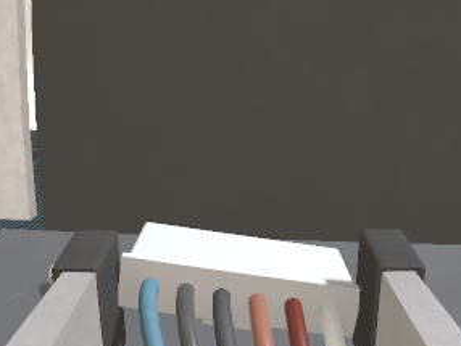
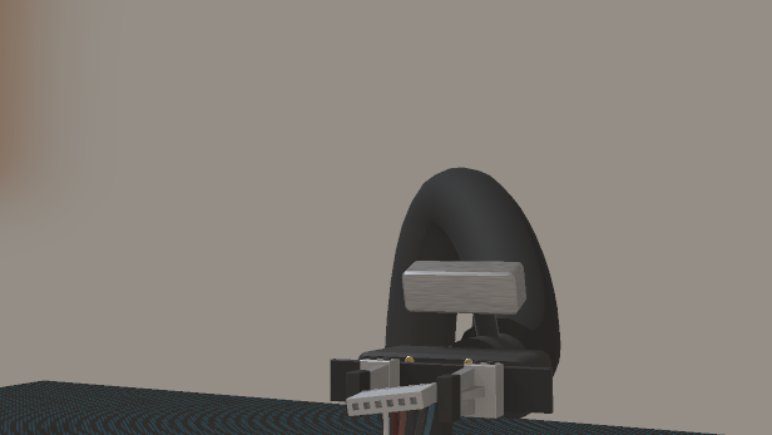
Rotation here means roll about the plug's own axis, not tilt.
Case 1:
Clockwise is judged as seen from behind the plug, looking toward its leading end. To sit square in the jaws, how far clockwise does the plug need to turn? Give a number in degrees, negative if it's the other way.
-8.5
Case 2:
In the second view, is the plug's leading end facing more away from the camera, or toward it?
toward
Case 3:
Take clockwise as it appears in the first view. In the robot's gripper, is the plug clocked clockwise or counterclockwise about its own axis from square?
clockwise
